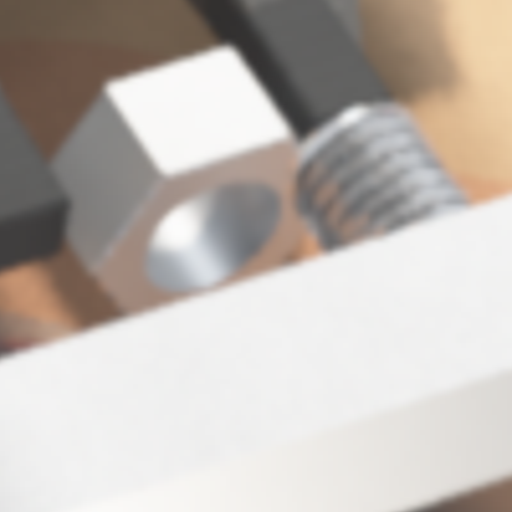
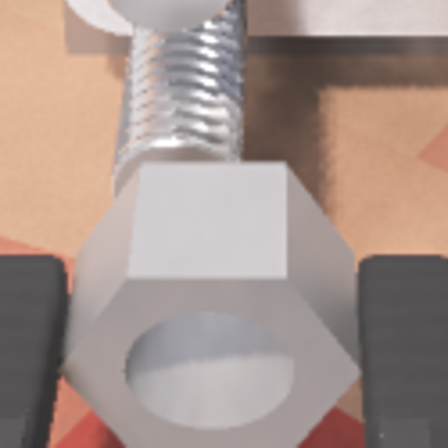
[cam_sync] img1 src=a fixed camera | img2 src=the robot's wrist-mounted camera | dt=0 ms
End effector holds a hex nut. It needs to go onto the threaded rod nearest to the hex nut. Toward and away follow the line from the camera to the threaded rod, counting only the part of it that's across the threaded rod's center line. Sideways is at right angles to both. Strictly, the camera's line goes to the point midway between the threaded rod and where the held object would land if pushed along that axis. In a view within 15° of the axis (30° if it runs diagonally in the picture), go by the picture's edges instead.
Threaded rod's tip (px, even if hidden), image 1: (307, 339)
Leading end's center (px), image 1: (214, 236)
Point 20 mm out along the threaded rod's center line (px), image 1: (191, 162)
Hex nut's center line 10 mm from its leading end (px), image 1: (156, 150)
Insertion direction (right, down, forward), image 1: [0.42, 0.71, -0.56]
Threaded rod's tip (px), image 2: (175, 192)
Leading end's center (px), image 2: (216, 249)
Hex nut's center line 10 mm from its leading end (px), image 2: (209, 369)
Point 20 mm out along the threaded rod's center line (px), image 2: (155, 411)
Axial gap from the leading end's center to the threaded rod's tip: 9.6 mm
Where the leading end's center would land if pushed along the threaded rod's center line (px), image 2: (220, 157)
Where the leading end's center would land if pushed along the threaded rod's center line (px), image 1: (270, 322)
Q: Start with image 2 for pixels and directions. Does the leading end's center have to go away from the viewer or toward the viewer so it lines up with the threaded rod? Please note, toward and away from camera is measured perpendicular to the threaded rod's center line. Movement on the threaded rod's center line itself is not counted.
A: Away
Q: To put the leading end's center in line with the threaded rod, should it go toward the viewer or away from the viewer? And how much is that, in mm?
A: 4.3 mm away
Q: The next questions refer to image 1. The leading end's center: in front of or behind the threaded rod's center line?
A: In front
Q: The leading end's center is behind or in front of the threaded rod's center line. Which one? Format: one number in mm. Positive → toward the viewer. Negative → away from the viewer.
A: 5.5
